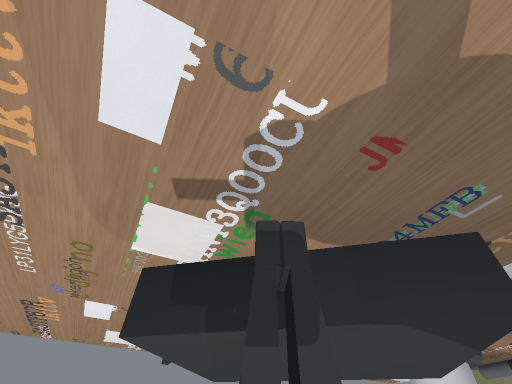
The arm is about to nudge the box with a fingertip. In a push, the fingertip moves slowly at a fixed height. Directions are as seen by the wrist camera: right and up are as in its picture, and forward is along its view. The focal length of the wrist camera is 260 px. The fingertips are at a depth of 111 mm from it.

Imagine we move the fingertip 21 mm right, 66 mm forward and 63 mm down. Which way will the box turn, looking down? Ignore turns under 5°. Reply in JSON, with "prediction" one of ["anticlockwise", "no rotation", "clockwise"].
{"prediction": "no rotation"}

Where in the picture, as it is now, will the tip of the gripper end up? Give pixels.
(301, 312)

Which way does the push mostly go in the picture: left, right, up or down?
down

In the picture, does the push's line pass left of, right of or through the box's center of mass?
Through it

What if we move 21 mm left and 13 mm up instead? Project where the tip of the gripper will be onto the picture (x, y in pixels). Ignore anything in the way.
(229, 204)

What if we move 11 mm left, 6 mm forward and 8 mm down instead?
(253, 250)
